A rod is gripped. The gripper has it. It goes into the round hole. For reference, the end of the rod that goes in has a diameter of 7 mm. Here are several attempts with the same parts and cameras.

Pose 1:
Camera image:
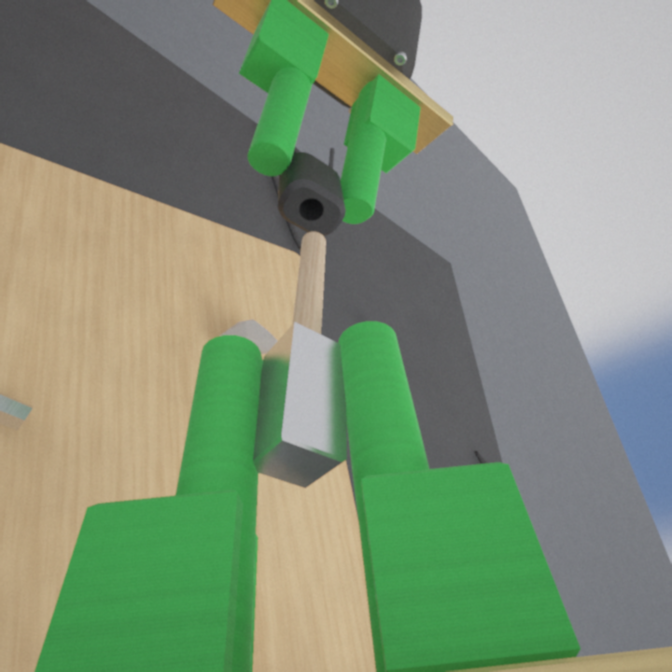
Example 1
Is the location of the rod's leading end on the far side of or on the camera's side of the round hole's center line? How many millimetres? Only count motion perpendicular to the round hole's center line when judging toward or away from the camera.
camera's side, 1.6 mm
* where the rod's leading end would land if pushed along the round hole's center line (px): (311,205)
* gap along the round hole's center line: 21.9 mm

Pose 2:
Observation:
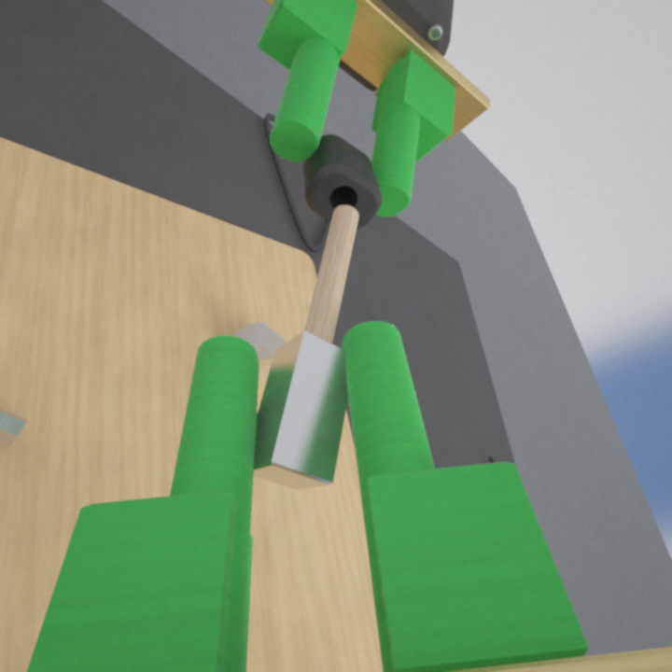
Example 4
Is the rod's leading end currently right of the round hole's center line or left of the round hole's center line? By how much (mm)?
left, 0.1 mm
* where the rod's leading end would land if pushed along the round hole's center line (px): (343,199)
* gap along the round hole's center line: 8.9 mm

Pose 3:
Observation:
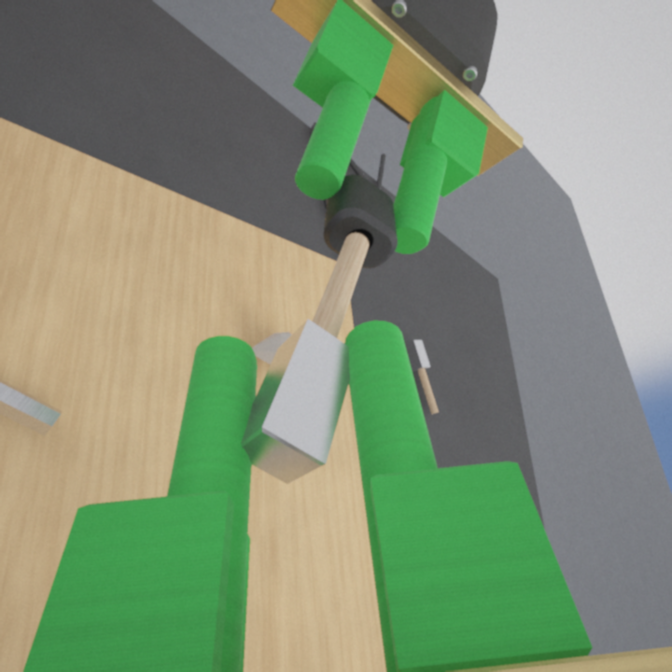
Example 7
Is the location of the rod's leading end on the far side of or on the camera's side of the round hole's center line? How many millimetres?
camera's side, 1.3 mm
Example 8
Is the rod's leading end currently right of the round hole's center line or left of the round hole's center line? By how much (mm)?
left, 0.9 mm
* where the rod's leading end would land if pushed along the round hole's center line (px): (356,236)
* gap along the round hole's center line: 3.6 mm

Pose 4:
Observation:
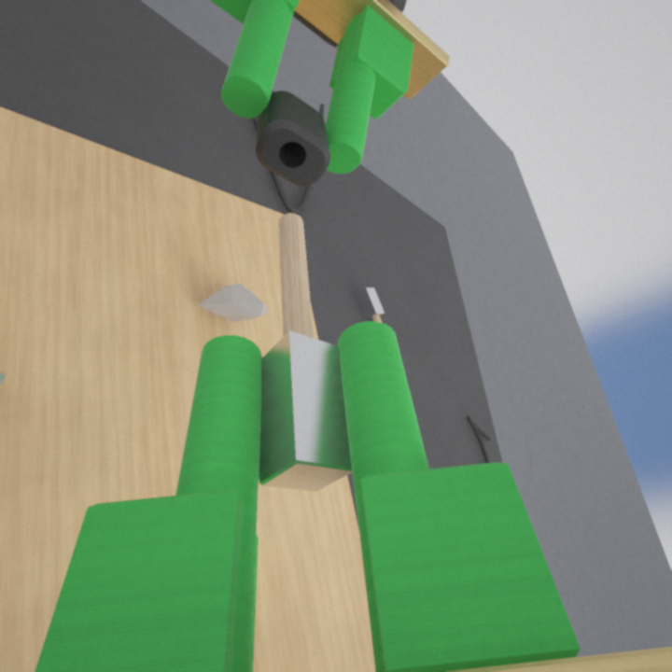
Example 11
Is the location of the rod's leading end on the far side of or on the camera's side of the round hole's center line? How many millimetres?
far side, 8.4 mm
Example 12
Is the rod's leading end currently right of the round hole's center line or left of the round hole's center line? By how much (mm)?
left, 1.5 mm
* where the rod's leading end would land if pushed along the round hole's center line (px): (288,180)
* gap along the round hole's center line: 23.1 mm
